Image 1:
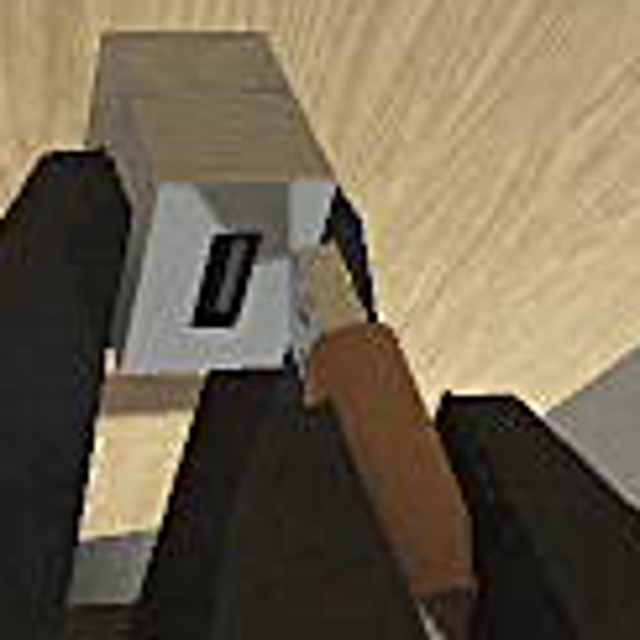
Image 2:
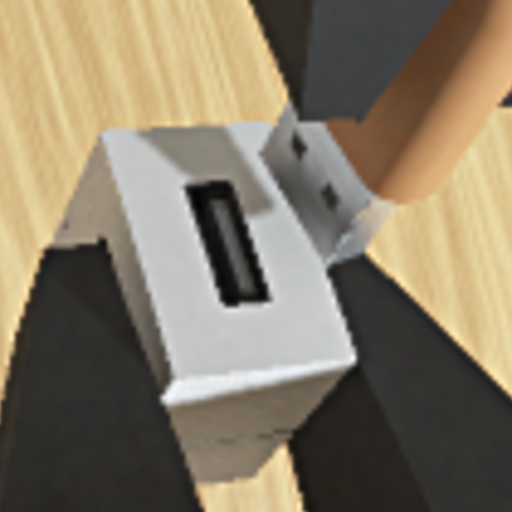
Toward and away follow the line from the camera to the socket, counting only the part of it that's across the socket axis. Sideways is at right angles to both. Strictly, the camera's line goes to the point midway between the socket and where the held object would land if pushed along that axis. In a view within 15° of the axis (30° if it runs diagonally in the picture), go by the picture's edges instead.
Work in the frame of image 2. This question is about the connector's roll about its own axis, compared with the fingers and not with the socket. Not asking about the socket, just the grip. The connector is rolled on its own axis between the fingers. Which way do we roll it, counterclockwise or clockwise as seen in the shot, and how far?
Clockwise, 12°
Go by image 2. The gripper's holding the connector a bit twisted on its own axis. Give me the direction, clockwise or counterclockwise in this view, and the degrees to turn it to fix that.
Clockwise, 12°
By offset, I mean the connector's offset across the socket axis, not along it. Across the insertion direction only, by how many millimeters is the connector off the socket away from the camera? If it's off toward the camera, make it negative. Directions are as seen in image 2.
+6.2 mm
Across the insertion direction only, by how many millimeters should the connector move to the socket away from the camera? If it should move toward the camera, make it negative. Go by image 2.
-6.2 mm
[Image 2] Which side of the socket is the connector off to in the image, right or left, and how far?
Right, 4.3 mm
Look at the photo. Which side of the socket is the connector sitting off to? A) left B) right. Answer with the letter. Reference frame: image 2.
B
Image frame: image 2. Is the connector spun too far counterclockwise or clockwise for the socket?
Counterclockwise
